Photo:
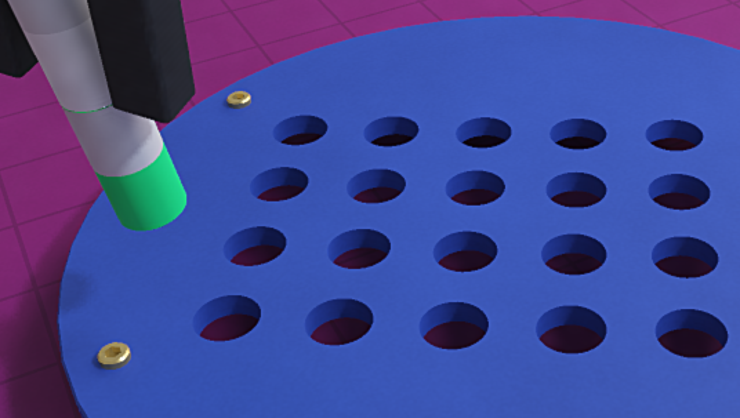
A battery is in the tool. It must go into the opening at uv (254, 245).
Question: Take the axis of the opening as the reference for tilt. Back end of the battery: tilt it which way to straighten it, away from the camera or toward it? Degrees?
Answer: Away from the camera, 4°
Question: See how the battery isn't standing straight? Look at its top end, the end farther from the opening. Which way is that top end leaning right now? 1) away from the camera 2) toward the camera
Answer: 2
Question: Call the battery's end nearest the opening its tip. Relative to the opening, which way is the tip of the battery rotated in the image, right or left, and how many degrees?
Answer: Right, 7 degrees
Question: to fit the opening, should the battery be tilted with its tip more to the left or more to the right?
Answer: left
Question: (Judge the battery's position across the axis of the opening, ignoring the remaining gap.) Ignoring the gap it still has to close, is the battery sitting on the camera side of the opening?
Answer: Yes
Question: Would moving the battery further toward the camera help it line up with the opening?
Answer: No
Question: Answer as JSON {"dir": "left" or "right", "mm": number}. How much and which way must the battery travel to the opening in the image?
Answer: {"dir": "right", "mm": 14.0}
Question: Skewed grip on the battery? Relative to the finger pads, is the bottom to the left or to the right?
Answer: right
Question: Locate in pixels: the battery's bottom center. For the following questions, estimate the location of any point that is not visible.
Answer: (153, 208)
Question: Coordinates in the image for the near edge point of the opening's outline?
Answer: (260, 264)
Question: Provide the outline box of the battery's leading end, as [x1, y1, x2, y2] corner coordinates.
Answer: [120, 186, 185, 231]
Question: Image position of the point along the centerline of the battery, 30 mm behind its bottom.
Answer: (74, 41)
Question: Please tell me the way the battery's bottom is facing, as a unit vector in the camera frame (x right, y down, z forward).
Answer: [0.14, 0.69, 0.71]
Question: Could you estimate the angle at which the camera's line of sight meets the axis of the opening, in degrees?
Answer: 53°
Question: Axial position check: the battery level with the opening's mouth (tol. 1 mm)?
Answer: no
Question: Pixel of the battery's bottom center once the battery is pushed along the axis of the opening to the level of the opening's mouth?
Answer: (181, 303)
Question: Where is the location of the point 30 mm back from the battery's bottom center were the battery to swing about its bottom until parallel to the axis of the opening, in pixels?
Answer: (100, 28)
